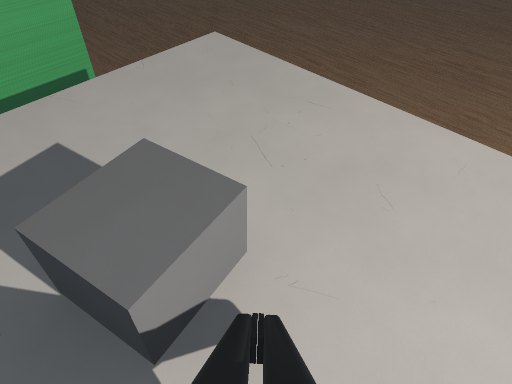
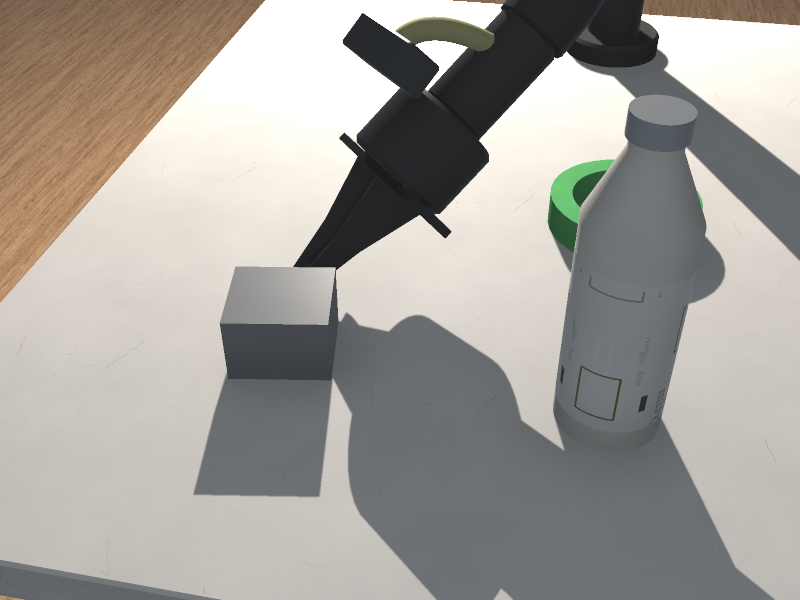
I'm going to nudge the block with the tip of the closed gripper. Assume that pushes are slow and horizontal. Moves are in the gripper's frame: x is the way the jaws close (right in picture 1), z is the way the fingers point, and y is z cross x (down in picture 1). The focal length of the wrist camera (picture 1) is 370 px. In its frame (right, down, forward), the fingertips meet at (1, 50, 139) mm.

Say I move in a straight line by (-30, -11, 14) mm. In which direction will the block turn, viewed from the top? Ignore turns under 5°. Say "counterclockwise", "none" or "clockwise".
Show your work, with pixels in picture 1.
The push goes from (257, 325) to (185, 279).
In picture 1, it goes mostly left.
The center of mass is at (148, 241). Projected to the push's height, it's at (154, 260).
The push's line passes through the center of mass.
Pushing left, through the center of mass, slides it with almost no turn.
Answer: none

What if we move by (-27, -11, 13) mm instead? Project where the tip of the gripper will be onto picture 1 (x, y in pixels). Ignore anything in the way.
(194, 280)

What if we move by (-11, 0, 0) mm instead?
(228, 323)
